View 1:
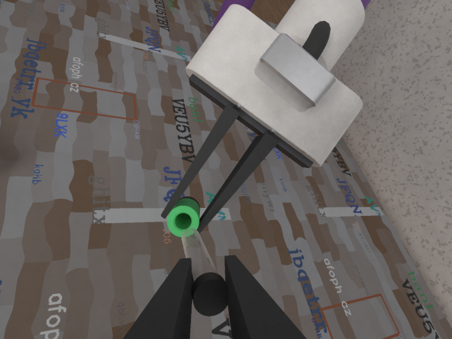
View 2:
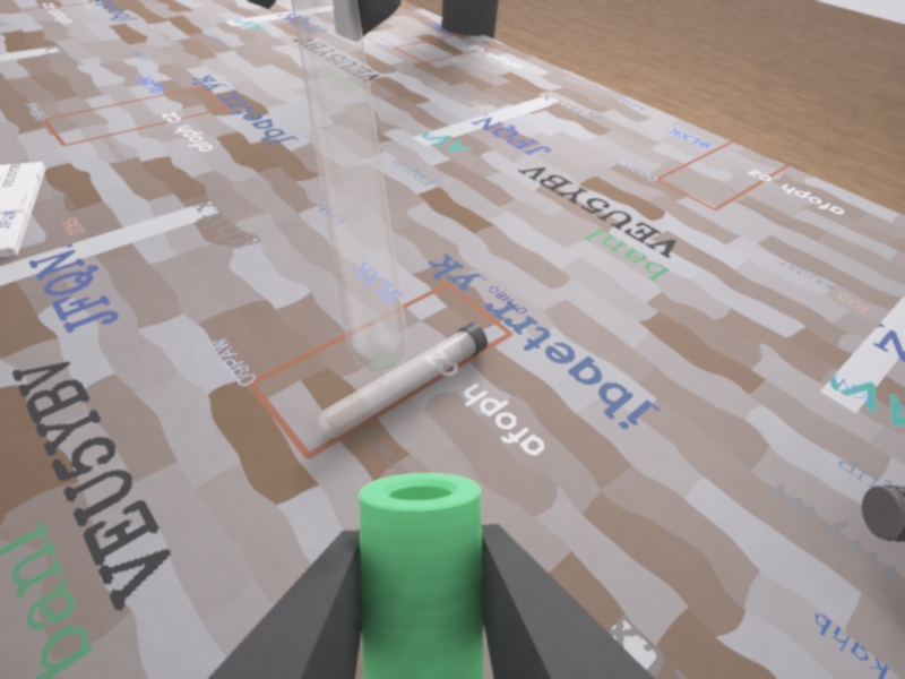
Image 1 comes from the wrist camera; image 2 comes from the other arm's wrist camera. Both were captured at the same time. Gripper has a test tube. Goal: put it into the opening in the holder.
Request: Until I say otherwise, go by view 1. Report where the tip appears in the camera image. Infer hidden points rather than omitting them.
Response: (189, 234)

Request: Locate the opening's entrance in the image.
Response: (183, 221)

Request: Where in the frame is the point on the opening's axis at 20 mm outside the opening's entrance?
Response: (181, 228)

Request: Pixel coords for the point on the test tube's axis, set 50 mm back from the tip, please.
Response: (199, 261)

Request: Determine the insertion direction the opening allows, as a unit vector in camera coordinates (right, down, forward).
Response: [-0.08, -0.04, 1.00]

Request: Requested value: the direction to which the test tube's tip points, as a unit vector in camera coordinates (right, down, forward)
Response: [-0.22, -0.05, 0.97]

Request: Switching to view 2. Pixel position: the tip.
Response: (381, 369)

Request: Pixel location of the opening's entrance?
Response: (420, 488)

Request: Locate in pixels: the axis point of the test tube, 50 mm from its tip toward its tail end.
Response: (342, 118)

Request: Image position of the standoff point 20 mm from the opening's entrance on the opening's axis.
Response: (418, 393)

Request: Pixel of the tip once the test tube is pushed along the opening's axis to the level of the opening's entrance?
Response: (384, 491)

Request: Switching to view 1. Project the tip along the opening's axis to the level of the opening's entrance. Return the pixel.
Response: (191, 225)

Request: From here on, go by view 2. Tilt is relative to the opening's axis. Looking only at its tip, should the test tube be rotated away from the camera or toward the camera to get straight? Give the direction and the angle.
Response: Toward the camera, 4°

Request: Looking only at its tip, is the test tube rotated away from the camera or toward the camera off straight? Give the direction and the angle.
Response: Away from the camera, 4°

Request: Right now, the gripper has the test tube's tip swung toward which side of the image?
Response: Right

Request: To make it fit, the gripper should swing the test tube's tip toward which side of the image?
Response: Left
